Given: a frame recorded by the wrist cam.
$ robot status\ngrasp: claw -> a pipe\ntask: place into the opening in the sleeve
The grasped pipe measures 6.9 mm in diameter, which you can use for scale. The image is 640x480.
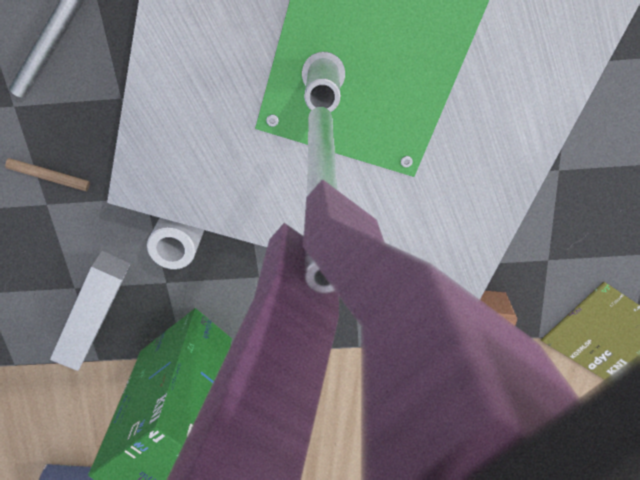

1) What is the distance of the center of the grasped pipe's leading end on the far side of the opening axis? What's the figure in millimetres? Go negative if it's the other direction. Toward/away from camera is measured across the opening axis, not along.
1.3
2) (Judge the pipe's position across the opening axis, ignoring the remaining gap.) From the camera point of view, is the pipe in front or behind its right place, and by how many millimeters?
Behind, 1.3 mm
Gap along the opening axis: 17.3 mm
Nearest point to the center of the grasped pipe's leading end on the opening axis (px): (321,114)
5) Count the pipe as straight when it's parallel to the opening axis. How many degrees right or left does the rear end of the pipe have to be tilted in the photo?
2° left.
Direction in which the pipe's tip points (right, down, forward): [-0.01, -0.51, 0.86]
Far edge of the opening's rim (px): (321,109)
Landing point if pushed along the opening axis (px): (321,100)
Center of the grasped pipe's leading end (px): (320,118)
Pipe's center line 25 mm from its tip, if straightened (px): (318,149)
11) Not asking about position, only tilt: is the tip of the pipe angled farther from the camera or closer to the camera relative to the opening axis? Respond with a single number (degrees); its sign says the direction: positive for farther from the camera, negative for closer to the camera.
-1
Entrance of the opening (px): (322,97)
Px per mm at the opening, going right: 3.2
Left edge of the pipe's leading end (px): (308,117)
